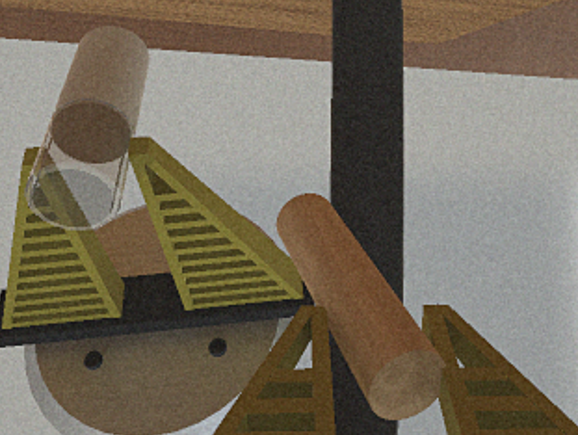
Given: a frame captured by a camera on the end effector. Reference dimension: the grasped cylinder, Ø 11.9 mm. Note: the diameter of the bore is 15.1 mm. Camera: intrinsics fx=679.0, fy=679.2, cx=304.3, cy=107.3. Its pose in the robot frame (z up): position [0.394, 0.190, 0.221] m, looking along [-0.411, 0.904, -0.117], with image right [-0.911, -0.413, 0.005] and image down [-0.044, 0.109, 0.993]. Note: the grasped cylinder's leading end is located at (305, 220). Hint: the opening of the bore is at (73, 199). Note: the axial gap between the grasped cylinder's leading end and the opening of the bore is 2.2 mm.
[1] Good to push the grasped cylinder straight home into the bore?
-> No. Swing the grasped cylinder's back end 11.4° left and 16.1° away from the camera, pivoting on its tip. Move the grasped cylinder 45 mm left. Then guide it straight in.
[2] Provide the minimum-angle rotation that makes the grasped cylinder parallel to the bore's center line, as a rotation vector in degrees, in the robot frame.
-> [-17, 4, 10]
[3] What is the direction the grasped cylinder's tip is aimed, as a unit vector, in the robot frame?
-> [-0.07, 0.89, -0.45]
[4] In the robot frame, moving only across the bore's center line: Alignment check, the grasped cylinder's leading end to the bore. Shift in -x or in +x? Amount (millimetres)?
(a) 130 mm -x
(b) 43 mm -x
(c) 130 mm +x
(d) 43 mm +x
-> d
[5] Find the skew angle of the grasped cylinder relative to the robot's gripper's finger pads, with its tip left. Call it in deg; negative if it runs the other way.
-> 17.3
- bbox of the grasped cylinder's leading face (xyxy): [276, 193, 333, 246]
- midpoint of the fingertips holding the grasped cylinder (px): (374, 317)
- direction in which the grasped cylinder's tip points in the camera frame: [-0.31, -0.35, 0.89]
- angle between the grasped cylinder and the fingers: 17.3°
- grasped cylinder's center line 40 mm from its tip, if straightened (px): (325, 411)
